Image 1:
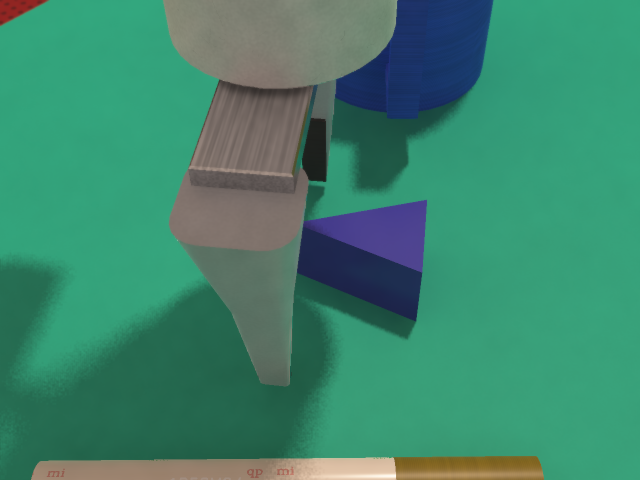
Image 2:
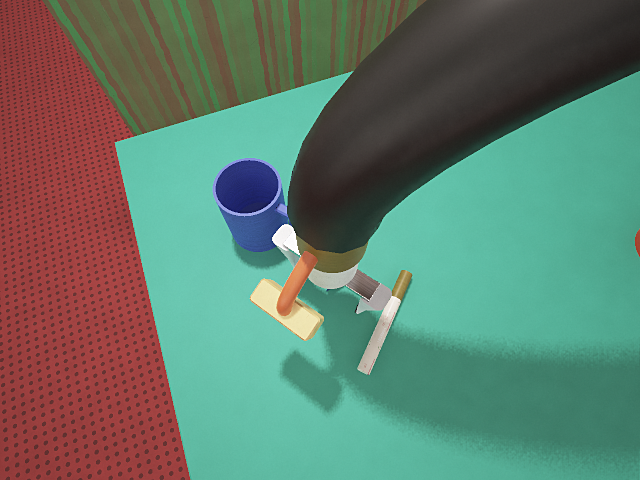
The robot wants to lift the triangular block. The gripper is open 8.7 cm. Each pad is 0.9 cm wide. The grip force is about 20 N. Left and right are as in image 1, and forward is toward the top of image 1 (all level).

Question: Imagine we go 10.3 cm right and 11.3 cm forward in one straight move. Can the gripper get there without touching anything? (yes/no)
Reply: no
